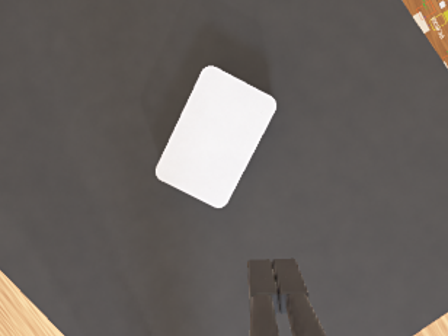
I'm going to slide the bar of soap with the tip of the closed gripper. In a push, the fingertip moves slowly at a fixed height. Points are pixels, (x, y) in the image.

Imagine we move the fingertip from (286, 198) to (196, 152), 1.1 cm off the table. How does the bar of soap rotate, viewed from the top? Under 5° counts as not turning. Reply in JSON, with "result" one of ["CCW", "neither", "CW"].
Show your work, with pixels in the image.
In the image, it goes mostly left.
The center of mass is at (215, 138).
The push's line passes below the center of mass.
Pushing left, below the center of mass, turns it clockwise.
Answer: {"result": "CW"}
